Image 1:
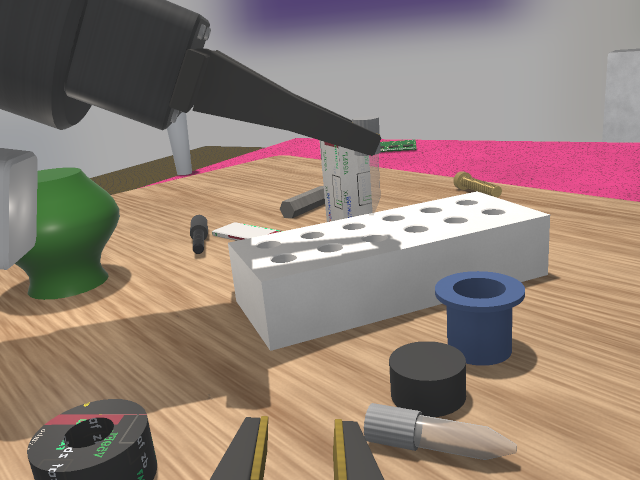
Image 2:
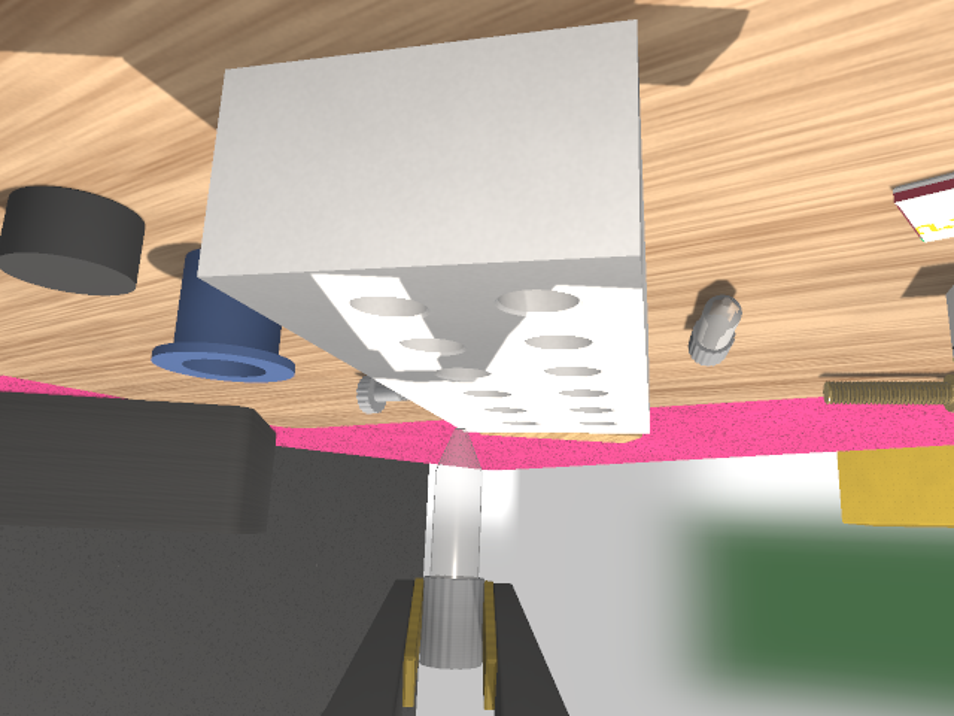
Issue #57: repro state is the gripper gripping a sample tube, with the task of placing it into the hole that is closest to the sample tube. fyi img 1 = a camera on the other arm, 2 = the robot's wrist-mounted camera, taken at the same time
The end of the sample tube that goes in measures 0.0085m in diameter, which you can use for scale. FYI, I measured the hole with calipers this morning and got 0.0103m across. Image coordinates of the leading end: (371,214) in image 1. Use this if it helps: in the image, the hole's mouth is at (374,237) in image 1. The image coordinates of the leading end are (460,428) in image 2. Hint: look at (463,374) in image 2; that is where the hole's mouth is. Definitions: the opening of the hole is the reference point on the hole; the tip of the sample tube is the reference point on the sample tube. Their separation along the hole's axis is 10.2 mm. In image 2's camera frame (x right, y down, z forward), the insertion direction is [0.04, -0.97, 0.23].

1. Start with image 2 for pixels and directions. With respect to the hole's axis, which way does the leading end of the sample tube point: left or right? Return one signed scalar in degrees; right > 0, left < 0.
0
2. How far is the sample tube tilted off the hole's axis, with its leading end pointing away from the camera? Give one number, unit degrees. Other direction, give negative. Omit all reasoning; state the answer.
0
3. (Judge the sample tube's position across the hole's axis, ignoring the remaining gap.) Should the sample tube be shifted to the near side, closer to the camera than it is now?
No
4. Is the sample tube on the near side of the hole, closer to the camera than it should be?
Yes
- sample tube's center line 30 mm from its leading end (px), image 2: (453,602)
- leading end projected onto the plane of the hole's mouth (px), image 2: (463,373)
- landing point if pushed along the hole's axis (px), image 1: (372,238)
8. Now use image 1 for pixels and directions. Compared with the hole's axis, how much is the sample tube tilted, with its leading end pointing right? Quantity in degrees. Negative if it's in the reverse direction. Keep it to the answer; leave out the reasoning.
0
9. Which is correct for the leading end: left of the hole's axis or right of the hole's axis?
left
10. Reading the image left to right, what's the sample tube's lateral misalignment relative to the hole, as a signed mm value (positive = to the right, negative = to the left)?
-0.7 mm
